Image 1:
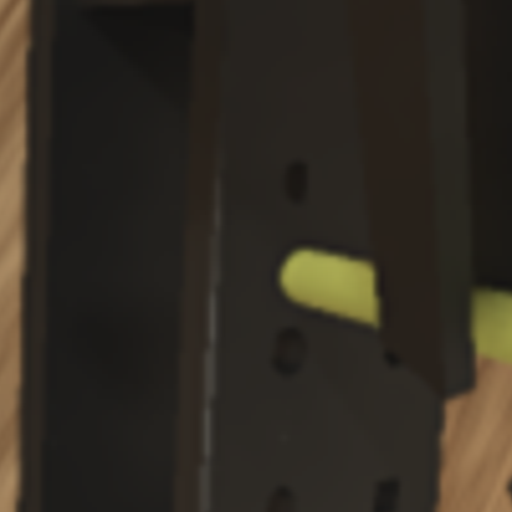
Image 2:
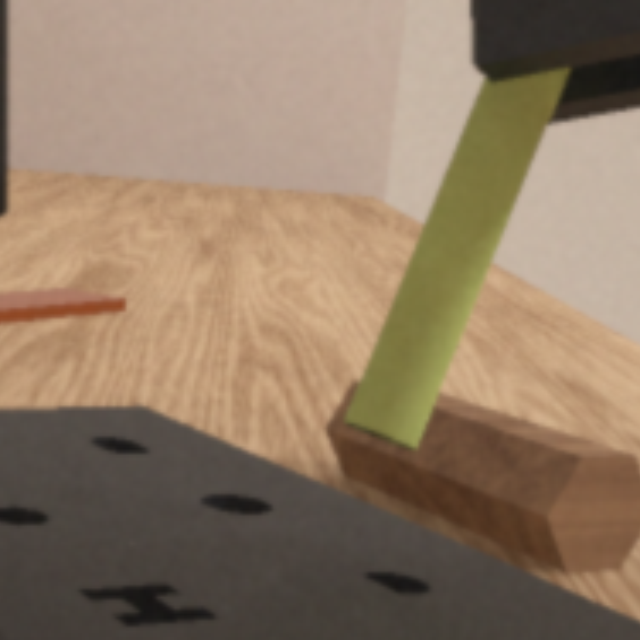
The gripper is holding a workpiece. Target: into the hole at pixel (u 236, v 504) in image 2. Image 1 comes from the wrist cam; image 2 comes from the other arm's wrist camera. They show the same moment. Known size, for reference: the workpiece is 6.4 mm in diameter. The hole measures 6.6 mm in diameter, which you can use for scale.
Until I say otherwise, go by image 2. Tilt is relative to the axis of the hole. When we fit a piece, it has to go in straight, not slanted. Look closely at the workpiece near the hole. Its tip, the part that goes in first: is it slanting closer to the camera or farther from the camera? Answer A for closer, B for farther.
A

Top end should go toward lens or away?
toward

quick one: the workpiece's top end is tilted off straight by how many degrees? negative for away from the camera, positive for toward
-16°

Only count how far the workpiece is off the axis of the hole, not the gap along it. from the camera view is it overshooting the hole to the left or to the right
to the right

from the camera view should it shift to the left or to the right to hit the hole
to the left

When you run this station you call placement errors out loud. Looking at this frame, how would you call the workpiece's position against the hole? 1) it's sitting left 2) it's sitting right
2

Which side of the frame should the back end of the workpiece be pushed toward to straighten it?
Left

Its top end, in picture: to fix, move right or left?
left

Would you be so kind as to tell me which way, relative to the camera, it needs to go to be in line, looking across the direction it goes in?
Away from the camera
